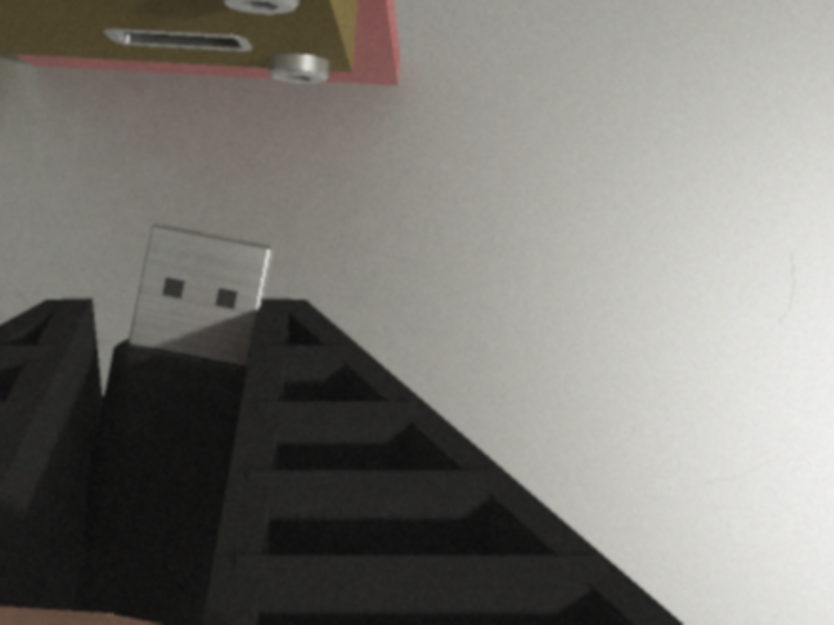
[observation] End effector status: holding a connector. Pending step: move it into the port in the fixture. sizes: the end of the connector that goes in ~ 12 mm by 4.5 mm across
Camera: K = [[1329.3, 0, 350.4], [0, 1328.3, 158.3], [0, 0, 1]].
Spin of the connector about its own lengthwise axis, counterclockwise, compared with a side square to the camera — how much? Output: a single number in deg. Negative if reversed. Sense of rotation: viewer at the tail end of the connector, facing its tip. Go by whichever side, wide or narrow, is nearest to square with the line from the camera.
6
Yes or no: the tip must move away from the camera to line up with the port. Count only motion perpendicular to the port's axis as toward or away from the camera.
Yes
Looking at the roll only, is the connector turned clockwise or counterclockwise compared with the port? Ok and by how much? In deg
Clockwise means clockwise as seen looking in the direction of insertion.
Clockwise, 3 deg
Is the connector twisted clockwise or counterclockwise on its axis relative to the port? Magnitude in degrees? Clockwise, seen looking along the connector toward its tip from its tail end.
Clockwise, 3 deg
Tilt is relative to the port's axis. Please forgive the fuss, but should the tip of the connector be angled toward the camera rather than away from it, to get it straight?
No
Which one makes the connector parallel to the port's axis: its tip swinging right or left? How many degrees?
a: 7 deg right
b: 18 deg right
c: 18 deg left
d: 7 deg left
d
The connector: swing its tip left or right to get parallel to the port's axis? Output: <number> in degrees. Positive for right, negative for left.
-7
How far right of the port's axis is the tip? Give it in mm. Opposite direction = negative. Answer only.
5.2
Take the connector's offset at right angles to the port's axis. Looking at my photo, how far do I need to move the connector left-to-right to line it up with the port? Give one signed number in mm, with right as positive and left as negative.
-5.2 mm
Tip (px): (214, 235)
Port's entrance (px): (178, 39)
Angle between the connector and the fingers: 62 deg
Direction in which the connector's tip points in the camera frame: [0.19, -0.98, 0.03]
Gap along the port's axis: 20.1 mm
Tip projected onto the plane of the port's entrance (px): (229, 37)
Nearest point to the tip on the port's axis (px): (162, 233)
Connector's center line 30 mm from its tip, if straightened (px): (189, 544)
